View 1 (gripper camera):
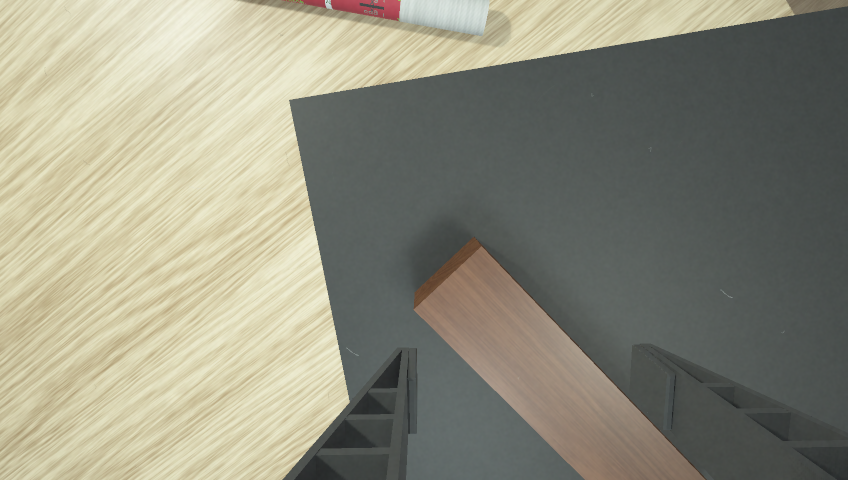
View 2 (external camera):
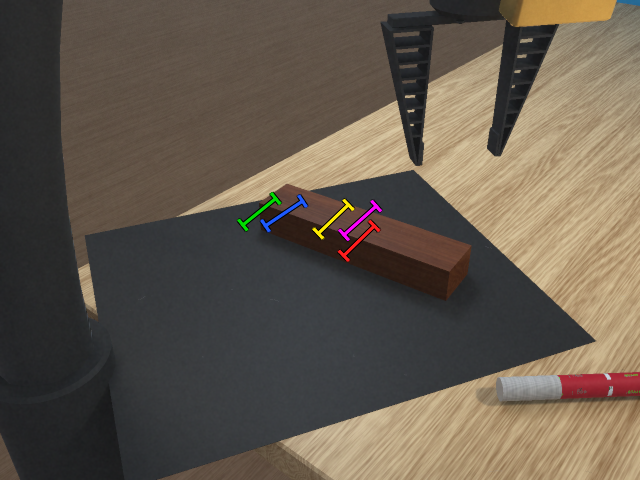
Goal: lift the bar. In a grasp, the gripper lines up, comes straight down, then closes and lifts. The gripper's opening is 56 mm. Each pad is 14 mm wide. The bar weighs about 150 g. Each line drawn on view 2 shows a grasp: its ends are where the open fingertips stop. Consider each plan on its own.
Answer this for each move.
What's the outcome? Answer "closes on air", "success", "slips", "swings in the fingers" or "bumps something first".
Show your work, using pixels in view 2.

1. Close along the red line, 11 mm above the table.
Open fingertips: (343, 255) and (374, 225)
Way in: clear.
The fingers overlap it by 19 mm from their tips.
Width at the pads: 43 mm
Once gripped, the pads press on it head-on.
Weight: about 150 g
Center of mass: (359, 237), 1 mm horizontally from the middle of where it's gripped
The pads can hold that.
Answer: success

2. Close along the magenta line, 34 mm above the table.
Open fingertips: (343, 234) and (376, 206)
Way in: clear.
Between the pads: nothing. They close 4 mm short of it.
Answer: closes on air

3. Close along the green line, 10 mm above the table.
Open fingertips: (242, 224) and (275, 198)
Way in: clear.
Between the pads: nothing. They close 4 mm to the side of it.
Answer: closes on air
